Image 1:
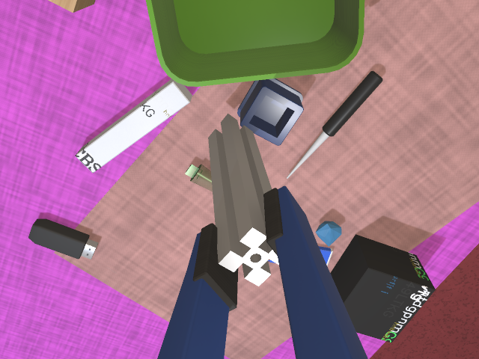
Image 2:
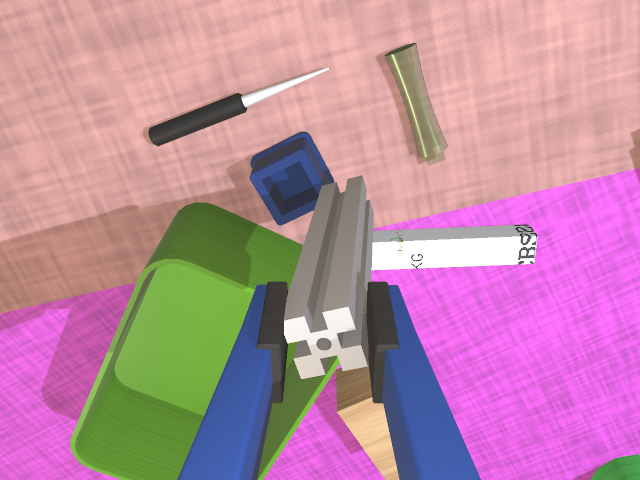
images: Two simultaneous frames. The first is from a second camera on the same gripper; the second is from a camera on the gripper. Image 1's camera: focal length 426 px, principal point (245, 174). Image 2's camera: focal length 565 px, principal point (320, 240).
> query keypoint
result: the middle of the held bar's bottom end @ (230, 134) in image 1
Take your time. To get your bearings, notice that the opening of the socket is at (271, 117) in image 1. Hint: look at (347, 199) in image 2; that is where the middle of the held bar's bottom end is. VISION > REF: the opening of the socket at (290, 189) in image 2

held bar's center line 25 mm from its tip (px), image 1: (233, 151)
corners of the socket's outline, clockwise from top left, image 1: (265, 95), (294, 111), (277, 138), (248, 123)
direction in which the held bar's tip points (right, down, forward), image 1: [-0.11, -0.46, 0.88]
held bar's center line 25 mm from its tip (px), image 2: (344, 219)
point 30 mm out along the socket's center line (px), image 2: (286, 214)
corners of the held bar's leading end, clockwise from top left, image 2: (321, 185), (362, 175), (373, 213), (333, 223)
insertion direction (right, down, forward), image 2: [0.01, -0.44, 0.90]
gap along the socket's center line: 1.6 mm
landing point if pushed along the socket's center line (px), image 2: (347, 198)
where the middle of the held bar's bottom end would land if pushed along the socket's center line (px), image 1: (230, 133)
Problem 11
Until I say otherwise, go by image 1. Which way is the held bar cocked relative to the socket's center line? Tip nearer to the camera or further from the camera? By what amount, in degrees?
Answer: 0°
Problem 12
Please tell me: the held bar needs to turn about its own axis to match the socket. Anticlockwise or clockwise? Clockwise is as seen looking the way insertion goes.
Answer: anticlockwise
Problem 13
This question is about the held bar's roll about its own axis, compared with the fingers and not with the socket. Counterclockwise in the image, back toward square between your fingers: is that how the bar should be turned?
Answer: No
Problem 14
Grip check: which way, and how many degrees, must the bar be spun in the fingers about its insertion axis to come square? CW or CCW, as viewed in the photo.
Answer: CW 17°
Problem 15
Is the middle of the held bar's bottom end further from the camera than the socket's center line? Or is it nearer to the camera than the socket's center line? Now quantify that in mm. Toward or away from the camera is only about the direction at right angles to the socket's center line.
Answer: 9.8 mm further
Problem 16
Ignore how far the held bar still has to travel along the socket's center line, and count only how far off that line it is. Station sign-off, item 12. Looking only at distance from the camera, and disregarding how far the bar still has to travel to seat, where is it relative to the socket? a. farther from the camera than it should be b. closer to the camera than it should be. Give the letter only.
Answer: a
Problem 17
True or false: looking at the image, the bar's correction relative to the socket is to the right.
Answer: True
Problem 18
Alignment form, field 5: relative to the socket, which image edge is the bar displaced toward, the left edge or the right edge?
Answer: Left edge
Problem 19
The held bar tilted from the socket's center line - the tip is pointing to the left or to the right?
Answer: left
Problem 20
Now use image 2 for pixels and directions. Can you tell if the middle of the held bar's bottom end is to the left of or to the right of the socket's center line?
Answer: right
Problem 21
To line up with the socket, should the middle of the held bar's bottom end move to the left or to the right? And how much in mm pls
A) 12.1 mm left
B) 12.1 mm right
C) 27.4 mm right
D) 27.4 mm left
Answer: D
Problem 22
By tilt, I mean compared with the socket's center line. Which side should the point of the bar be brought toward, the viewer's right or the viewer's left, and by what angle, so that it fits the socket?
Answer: The viewer's left, 5°
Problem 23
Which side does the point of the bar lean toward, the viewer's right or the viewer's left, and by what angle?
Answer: The viewer's right, 5°
